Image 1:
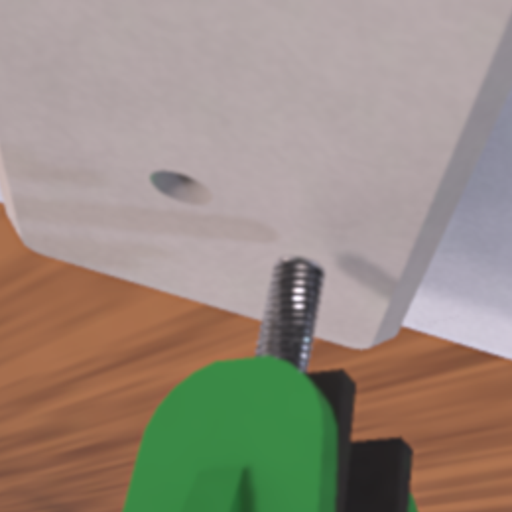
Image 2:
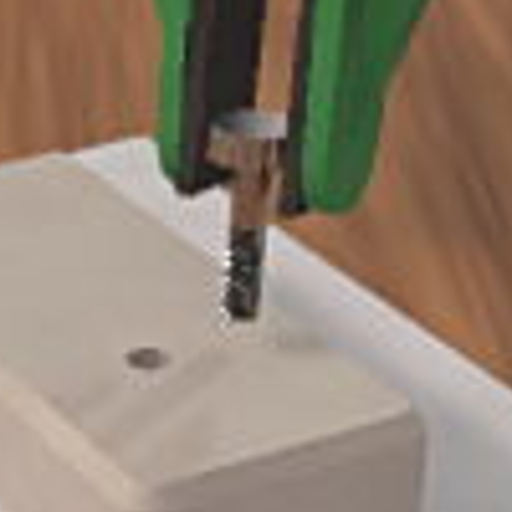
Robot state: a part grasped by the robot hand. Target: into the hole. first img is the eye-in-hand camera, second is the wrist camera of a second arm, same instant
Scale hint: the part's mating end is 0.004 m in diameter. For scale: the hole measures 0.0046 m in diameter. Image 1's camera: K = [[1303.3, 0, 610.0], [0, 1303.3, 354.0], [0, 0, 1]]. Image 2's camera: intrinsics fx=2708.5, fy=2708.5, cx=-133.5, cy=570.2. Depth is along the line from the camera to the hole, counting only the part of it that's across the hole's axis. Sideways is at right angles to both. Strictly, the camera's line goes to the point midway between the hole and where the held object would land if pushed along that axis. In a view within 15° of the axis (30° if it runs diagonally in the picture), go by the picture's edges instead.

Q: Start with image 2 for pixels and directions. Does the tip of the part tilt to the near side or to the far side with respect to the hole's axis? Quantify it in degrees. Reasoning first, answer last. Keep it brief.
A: If it were straight, the part would be seen about 62° from end-on
It's seen about 69° from end-on
Its back end leans 69 - 62 = 7° to the far side, so its tip points to the near side
Final answer: near side, 7 degrees
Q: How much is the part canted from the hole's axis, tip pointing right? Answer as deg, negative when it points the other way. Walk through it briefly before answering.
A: Tip at (239,316)
20 mm back along its center line: (257,124)
If it were straight, that would be at (246,132)
The difference has a component of 11.1 px right
At about 10.36 px/mm, that's 11.1 / 10.36 = 1.1 mm
Its back end leans asin(1.1 / 20) = 3° that way, so its tip points left
Final answer: -3
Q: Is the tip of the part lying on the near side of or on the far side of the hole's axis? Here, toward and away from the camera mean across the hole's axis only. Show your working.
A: Image 2: tip at (239,316), hole at (149,359)
Image 1: tip at (300,267), hole at (181,188)
Let g be the gap along the axis, d the offset away from image 2's camera, and s the offset to the right in image 2
s ≈ 8.9 mm
In image 2 it looks 4.5 mm out along the axis: 0.88 g + 0.48 d - 0.01 s = 4.5
In image 1 it looks 2.4 mm out along the axis: 0.91 g - 0.38 d + 0.17 s = 2.4
Solving: g = 2.8 mm, d = 4.4 mm
Final answer: far side
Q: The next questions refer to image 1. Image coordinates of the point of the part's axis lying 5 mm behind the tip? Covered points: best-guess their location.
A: (288,326)
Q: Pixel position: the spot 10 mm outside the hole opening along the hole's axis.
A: (135,307)
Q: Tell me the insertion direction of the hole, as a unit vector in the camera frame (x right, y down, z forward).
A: [0.19, -0.90, 0.40]
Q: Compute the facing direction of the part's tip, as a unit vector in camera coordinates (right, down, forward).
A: [0.07, -0.90, 0.43]
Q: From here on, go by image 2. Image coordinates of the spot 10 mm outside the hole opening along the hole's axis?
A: (151,269)
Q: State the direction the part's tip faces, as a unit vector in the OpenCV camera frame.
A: [-0.03, 0.89, 0.45]
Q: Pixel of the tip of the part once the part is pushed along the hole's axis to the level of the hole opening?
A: (238,340)
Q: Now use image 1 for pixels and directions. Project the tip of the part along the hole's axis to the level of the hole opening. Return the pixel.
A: (310,235)
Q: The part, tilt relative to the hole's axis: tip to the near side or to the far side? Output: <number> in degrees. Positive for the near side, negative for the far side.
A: -4
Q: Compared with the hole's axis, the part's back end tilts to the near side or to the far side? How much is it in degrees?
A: near side, 4 degrees
